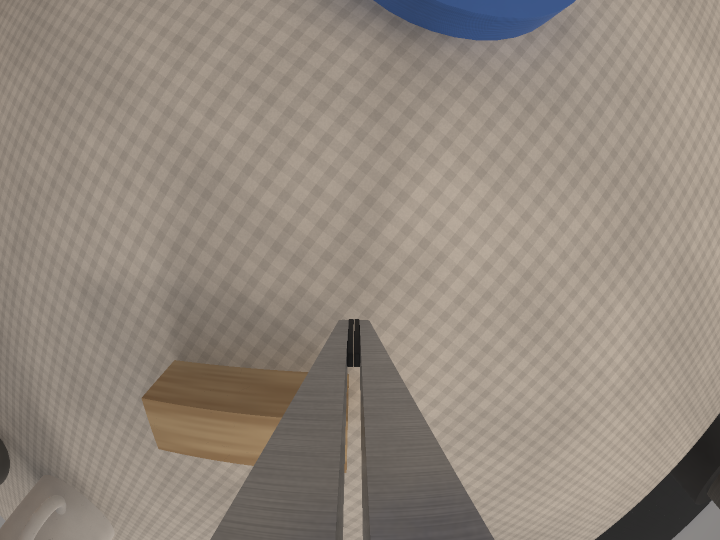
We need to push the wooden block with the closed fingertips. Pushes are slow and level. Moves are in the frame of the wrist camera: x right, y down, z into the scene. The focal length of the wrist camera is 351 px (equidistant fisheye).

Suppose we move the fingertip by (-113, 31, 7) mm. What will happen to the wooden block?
It slides along with almost no turn.
